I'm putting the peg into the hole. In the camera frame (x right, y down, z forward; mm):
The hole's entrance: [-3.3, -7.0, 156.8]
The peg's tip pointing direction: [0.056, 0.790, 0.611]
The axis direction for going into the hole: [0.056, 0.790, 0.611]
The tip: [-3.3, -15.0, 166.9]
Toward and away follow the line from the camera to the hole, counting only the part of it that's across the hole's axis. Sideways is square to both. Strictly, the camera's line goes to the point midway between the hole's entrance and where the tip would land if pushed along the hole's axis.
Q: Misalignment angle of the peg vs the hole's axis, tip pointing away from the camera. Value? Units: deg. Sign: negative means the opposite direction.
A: 0

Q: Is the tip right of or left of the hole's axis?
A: right

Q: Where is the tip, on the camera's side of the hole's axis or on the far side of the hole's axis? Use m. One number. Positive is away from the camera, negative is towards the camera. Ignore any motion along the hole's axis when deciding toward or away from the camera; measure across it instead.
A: 0.0129
